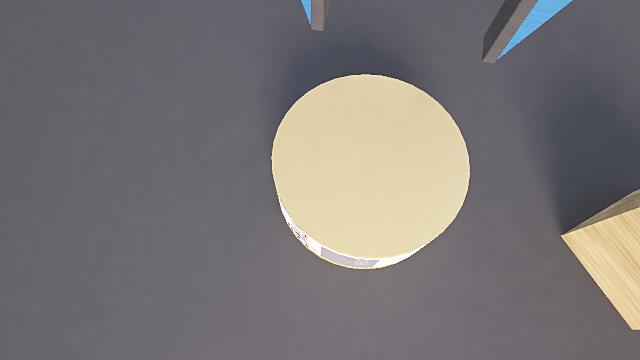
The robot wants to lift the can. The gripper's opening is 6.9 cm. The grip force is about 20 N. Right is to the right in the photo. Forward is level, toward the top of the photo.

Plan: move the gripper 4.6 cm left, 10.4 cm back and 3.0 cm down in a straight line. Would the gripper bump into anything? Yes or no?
Yes
